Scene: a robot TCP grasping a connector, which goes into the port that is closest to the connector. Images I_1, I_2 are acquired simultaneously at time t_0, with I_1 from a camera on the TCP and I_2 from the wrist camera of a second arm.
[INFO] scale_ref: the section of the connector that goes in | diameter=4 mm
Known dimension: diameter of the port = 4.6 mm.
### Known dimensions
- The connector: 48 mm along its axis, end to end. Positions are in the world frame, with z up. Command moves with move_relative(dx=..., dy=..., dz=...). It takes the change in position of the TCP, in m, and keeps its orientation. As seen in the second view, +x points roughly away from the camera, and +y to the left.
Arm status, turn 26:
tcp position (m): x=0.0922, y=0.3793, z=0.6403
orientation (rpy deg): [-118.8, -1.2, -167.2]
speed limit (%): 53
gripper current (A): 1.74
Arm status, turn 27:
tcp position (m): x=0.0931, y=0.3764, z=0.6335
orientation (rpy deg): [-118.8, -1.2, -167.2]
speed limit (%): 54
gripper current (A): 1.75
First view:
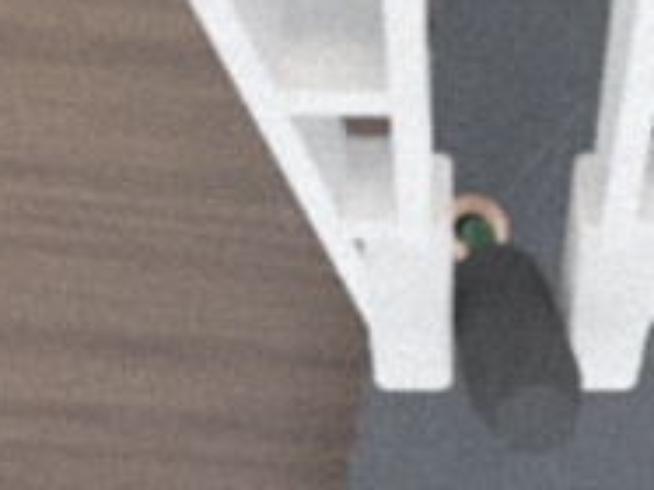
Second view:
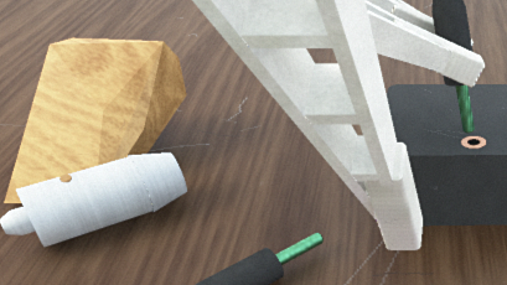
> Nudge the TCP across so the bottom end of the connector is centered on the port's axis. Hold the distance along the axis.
move_relative(dx=-0.0006, dy=-0.0016, dz=0.0000)
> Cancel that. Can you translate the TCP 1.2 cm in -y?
move_relative(dx=0.0000, dy=-0.0120, dz=0.0000)
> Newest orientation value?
[-118.8, -1.2, -167.2]
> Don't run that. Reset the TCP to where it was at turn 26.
move_relative(dx=-0.0009, dy=0.0029, dz=0.0068)
